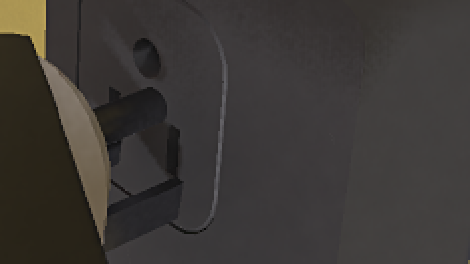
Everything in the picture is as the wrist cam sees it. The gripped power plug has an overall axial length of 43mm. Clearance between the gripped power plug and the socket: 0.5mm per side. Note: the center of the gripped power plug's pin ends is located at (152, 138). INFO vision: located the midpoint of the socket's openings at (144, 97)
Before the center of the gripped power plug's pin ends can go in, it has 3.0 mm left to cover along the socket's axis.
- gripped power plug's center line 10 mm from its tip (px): (91, 164)
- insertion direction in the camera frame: [0.85, -0.21, 0.49]
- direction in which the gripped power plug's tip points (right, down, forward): [0.84, -0.28, 0.46]
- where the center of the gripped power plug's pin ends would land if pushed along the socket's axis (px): (170, 133)
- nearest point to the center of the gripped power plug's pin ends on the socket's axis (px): (126, 103)
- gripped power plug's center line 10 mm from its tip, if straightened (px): (91, 159)

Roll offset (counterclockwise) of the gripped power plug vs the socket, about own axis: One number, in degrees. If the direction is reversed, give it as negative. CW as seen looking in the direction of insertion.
-10

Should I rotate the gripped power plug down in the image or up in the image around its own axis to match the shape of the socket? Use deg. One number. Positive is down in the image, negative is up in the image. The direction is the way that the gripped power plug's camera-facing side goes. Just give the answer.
-10

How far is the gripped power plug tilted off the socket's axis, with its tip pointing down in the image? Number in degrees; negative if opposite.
-4

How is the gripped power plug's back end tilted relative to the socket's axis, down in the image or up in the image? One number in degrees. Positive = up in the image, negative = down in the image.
-4

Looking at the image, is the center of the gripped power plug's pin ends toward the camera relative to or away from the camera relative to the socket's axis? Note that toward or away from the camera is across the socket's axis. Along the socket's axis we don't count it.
toward

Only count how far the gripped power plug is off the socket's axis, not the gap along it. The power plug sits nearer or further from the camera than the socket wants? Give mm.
Nearer, 3.0 mm.

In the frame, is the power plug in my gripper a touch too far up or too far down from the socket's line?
down

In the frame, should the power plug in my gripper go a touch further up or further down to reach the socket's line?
up

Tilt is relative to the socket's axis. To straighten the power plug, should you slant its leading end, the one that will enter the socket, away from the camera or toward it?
away

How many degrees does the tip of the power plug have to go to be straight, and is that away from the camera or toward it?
2°, away from the camera
